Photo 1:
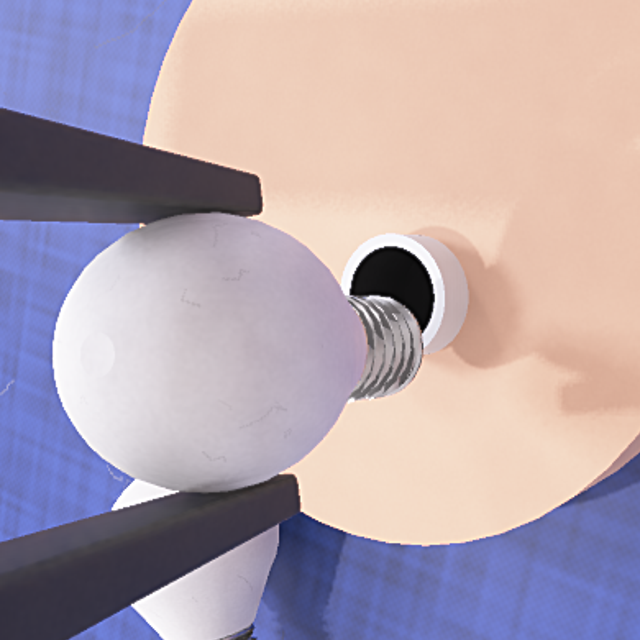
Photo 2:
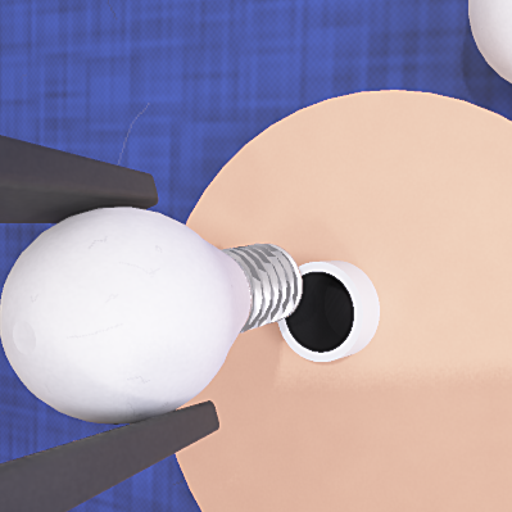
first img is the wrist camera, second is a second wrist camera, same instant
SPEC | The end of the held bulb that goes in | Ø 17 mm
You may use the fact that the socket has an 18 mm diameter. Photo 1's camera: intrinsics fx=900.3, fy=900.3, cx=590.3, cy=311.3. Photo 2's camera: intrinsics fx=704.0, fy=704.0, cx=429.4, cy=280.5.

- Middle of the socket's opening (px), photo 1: [391, 296]
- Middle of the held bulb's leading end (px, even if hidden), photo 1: [381, 347]
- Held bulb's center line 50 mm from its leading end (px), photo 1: [135, 353]
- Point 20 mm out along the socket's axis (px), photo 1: [314, 302]
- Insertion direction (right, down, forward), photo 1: [0.39, -0.05, 0.92]
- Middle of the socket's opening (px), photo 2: [318, 312]
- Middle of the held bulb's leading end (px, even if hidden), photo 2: [271, 281]
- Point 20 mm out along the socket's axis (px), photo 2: [262, 321]
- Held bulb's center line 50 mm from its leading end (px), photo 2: [56, 330]
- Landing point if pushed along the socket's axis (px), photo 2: [296, 279]
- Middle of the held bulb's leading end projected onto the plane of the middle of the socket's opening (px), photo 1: [412, 342]

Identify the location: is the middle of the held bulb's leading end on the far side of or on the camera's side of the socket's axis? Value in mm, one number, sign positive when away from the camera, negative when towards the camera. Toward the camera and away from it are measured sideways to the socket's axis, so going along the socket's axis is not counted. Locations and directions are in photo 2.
5

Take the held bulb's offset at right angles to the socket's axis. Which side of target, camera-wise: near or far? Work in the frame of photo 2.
Far.

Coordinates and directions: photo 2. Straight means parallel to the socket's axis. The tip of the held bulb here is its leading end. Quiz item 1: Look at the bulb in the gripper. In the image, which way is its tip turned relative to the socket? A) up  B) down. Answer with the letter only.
A

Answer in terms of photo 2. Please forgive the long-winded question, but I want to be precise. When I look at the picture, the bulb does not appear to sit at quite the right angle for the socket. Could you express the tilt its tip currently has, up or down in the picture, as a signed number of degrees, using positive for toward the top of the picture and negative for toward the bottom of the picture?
+5°

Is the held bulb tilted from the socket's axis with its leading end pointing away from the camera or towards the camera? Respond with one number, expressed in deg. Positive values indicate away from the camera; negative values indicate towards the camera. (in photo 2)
-3

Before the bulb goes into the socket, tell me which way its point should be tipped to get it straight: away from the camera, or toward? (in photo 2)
Away

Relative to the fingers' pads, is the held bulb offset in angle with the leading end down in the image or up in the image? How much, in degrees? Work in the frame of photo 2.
Up, 4°
